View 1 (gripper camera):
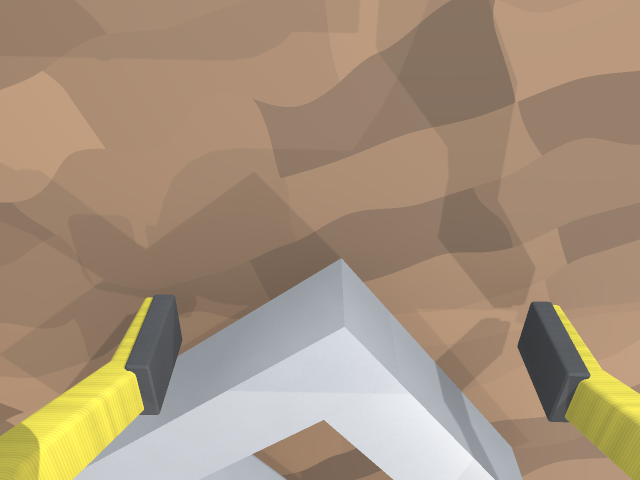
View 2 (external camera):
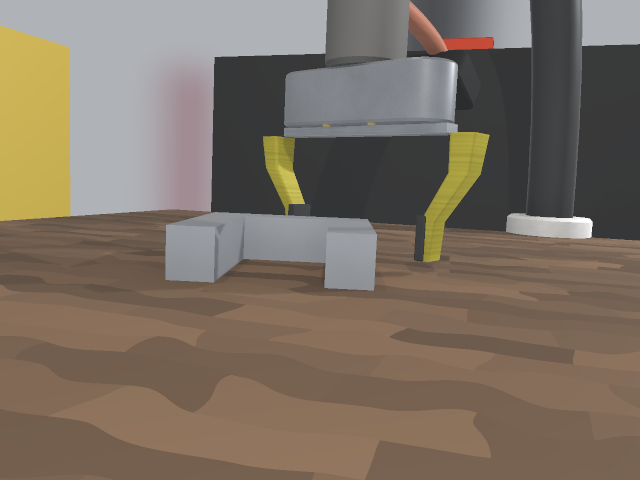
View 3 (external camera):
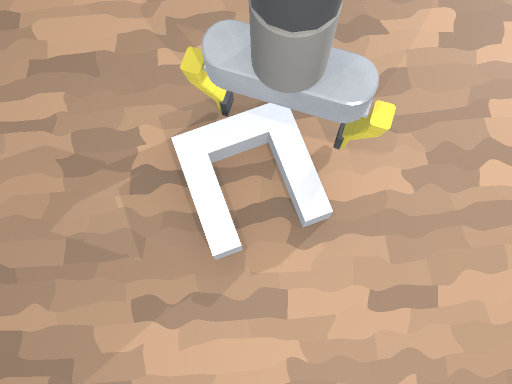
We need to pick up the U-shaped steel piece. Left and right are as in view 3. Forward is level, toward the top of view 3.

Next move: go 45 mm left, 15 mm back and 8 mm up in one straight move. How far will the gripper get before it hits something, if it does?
About 26 mm
